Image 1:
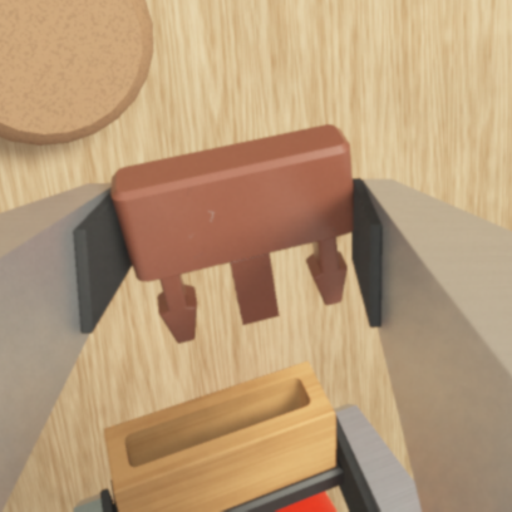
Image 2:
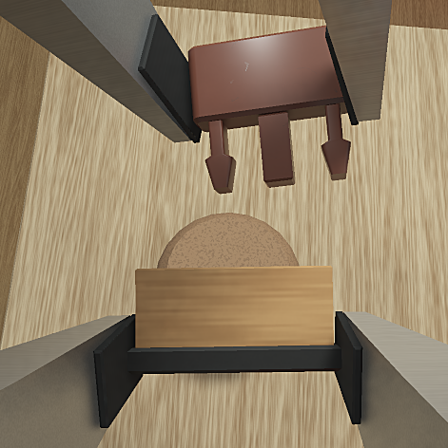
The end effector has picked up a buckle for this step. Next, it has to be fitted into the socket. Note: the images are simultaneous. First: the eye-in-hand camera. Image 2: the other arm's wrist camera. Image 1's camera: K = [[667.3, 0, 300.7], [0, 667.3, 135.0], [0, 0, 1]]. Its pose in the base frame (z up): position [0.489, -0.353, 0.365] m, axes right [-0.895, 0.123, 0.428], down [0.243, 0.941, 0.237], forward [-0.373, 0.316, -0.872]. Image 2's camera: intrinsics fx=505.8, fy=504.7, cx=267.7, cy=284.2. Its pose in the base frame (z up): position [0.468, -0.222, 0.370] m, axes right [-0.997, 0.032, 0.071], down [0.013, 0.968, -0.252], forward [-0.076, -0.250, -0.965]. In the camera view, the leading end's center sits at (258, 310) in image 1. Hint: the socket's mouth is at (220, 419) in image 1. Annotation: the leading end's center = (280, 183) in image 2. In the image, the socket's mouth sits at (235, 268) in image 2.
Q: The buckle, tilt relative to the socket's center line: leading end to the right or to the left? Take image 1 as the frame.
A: Right

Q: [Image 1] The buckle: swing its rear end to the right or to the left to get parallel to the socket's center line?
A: Right

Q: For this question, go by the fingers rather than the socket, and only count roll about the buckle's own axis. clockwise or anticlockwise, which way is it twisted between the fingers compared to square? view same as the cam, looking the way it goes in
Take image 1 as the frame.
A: anticlockwise

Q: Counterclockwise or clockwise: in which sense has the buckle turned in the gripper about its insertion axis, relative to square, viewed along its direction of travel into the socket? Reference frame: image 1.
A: Counterclockwise

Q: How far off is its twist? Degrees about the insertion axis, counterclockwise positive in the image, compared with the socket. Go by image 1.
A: -7.6

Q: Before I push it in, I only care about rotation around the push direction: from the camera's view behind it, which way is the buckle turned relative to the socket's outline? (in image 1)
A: Clockwise

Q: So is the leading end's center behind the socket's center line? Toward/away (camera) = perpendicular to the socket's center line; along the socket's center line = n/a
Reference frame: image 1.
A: Yes

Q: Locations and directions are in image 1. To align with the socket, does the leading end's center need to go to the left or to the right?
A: Left

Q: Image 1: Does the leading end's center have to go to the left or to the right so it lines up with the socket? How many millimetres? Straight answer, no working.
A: Left, 10 mm

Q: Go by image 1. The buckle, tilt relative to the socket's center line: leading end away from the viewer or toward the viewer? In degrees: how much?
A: Away, 0.4°
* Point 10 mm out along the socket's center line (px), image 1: (215, 386)
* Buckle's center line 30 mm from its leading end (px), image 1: (236, 188)
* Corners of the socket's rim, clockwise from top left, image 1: (123, 435), (299, 376), (313, 404), (129, 469)
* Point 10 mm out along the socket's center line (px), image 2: (235, 228)
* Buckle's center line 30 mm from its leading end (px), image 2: (270, 68)
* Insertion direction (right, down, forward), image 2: [0.02, 1.00, -0.03]
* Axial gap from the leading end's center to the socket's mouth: 22 mm
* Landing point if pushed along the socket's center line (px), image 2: (281, 269)
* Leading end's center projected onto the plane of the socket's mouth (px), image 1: (264, 384)

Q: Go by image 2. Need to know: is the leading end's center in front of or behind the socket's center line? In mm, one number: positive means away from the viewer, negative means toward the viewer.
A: +5

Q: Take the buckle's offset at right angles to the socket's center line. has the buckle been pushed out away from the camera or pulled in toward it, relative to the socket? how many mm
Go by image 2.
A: pushed out away from the camera, 5 mm
